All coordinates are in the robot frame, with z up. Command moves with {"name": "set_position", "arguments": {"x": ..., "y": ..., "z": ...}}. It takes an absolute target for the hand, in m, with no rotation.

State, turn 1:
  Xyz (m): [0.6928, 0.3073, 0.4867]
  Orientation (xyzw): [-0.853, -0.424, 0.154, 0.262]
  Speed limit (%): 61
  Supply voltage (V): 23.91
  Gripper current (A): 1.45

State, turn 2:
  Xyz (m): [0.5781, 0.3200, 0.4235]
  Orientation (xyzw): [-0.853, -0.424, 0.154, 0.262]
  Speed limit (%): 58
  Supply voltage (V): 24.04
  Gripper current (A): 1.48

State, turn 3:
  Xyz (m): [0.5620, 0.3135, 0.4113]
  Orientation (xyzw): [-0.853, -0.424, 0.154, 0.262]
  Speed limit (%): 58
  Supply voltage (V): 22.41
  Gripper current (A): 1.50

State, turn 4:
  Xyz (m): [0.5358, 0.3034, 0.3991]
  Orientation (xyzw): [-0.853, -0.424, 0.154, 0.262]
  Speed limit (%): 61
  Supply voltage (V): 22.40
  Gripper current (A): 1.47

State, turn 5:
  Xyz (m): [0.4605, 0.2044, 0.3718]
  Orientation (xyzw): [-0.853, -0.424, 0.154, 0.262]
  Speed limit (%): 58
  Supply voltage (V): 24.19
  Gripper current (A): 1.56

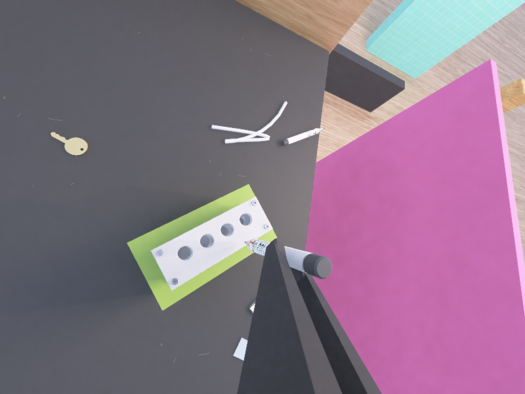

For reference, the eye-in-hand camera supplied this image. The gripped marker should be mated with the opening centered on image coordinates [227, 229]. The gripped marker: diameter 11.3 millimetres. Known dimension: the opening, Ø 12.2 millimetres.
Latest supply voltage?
24.19 V
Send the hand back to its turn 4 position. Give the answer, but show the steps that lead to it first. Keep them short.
Now at [0.4605, 0.2044, 0.3718]
Move by [0.0753, 0.0990, 0.0273]
x: 0.4605 + 0.0753 = 0.5358
y: 0.2044 + 0.0990 = 0.3034
z: 0.3718 + 0.0273 = 0.3991
Answer: {"name": "set_position", "arguments": {"x": 0.5358, "y": 0.3034, "z": 0.3991}}
